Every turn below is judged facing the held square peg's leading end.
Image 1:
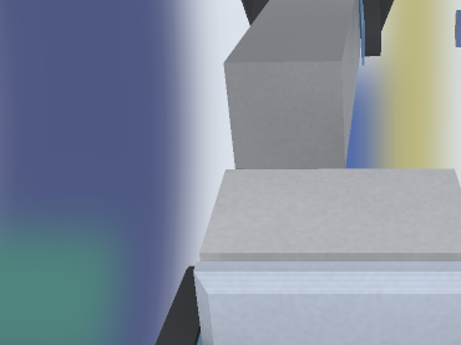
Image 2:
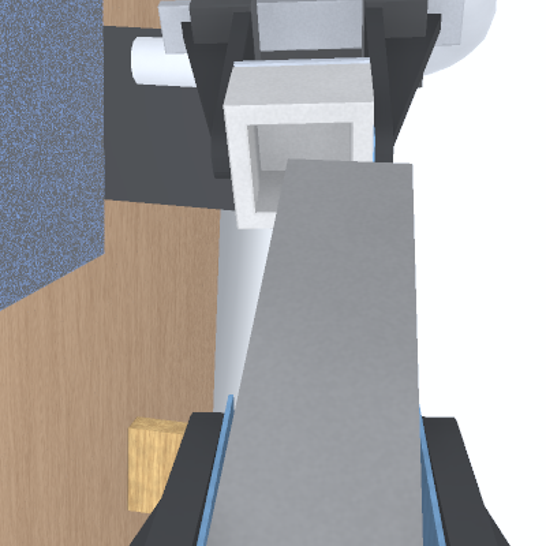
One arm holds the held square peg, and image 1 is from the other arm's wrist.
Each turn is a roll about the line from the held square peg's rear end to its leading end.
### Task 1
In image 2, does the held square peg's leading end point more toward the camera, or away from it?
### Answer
Away
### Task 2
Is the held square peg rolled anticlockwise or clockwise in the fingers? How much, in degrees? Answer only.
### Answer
0°
